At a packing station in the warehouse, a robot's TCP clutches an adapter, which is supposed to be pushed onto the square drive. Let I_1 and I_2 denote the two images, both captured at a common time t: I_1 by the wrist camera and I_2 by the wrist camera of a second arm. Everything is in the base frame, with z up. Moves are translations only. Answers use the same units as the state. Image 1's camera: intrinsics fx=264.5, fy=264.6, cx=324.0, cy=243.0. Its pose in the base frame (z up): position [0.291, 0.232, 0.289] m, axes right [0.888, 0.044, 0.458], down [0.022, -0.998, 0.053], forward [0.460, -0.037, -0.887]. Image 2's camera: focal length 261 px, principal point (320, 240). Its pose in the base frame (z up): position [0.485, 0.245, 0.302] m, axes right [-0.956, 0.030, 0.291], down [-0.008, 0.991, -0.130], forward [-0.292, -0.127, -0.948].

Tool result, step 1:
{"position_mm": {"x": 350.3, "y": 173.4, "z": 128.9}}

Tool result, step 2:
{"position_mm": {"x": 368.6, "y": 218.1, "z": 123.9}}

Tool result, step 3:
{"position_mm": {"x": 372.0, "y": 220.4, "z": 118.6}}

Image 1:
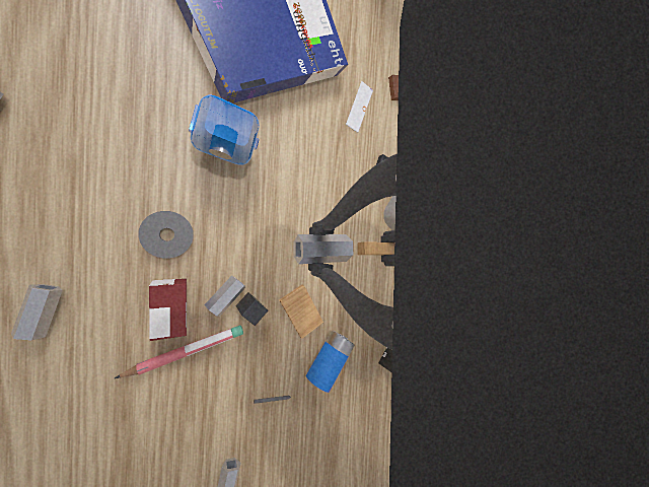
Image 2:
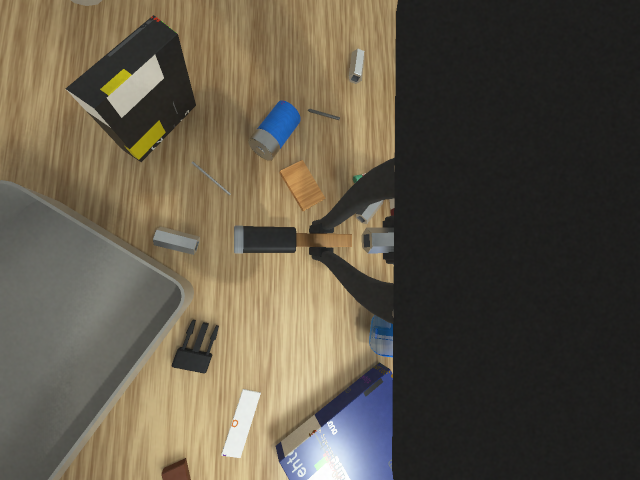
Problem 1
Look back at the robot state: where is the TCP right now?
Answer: {"x": 372.0, "y": 220.4, "z": 118.6}

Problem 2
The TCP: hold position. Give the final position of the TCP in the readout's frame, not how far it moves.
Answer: {"x": 372.0, "y": 220.4, "z": 118.6}
